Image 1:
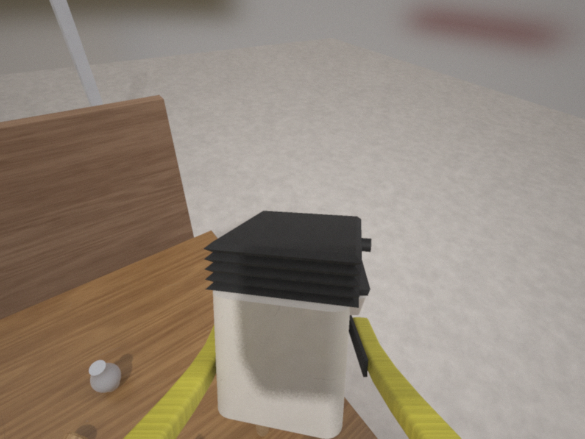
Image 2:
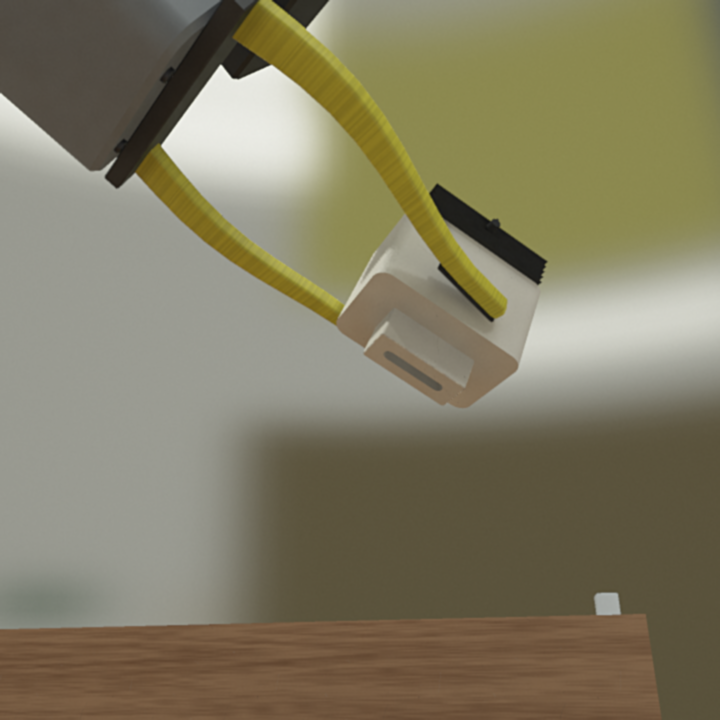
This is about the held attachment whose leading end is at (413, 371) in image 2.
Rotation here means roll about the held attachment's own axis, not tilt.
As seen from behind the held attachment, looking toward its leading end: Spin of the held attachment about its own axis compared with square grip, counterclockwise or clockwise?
Clockwise
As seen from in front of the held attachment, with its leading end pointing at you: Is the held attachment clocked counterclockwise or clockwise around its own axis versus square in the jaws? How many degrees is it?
Counterclockwise, 12°
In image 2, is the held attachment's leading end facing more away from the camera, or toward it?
Toward
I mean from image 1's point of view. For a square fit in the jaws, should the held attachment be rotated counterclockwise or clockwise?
Counterclockwise
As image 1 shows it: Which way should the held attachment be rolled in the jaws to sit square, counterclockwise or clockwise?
Counterclockwise
